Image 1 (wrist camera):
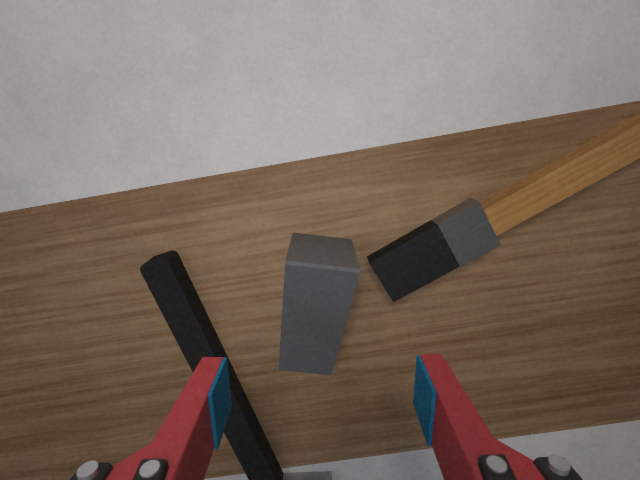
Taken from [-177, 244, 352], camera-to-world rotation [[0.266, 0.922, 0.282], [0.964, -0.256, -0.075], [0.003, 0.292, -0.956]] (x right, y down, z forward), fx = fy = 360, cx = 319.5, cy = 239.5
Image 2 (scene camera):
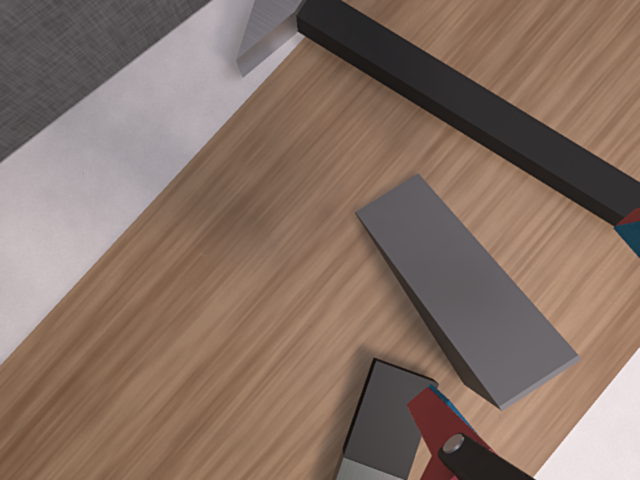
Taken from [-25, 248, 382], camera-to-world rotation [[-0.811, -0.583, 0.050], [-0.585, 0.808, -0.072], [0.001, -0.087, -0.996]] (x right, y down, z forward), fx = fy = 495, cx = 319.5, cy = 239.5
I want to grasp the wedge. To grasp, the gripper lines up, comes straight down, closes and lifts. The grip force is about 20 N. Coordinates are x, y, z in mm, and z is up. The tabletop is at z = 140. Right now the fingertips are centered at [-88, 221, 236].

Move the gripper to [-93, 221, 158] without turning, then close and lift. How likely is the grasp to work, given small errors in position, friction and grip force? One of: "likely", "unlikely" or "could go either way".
likely

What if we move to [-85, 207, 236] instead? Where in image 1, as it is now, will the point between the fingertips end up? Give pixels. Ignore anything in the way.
[290, 395]

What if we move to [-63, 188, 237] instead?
[261, 449]

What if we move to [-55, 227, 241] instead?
[358, 453]

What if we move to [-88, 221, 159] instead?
[320, 293]

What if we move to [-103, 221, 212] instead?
[312, 314]

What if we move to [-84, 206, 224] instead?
[290, 377]

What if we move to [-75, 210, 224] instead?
[306, 391]

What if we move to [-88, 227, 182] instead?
[333, 309]
